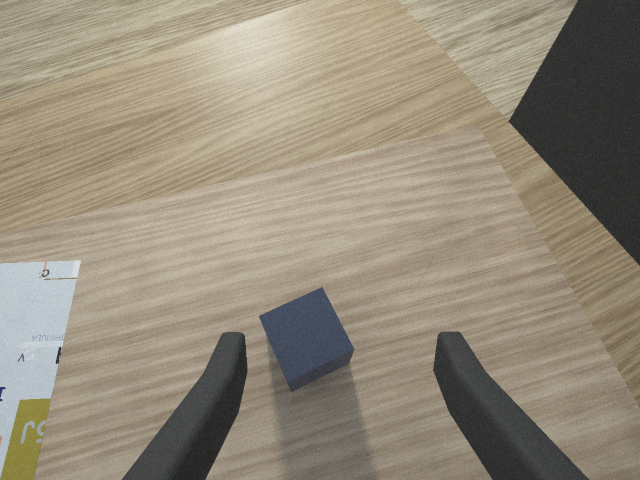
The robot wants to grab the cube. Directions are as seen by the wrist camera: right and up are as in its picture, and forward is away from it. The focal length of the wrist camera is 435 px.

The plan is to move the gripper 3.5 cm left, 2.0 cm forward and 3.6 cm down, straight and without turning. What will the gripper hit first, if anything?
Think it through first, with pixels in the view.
Path of the gripper's tip: (341, 353) to (261, 422)
Height above the table: 5.1 cm to 1.7 cm
Nothing is in the way.
Answer: Nothing
